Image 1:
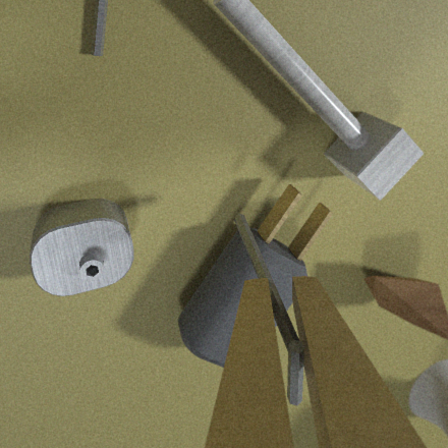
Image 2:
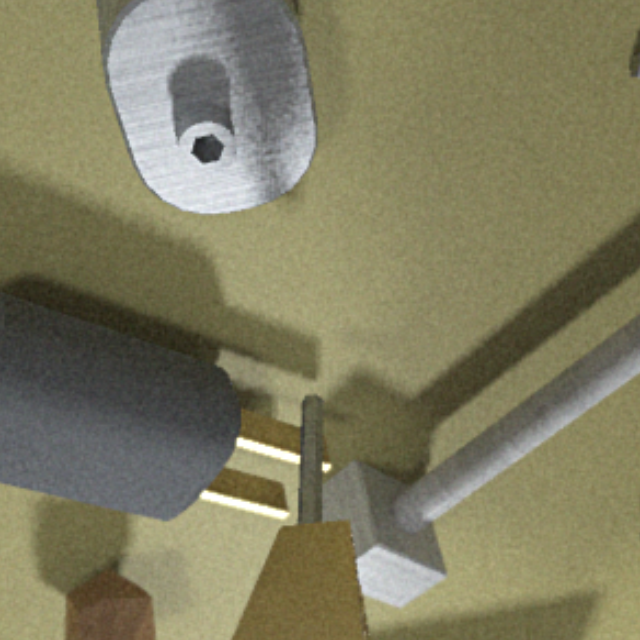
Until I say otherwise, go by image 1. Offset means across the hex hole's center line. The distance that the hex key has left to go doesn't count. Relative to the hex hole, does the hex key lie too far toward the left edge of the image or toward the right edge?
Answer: It lies too far toward the right edge.
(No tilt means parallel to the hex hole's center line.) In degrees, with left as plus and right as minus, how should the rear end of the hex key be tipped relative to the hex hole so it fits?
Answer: -6°
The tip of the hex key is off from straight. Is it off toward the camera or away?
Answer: toward
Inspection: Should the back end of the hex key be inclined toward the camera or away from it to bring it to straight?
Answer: The back end should be inclined 9° toward the camera.
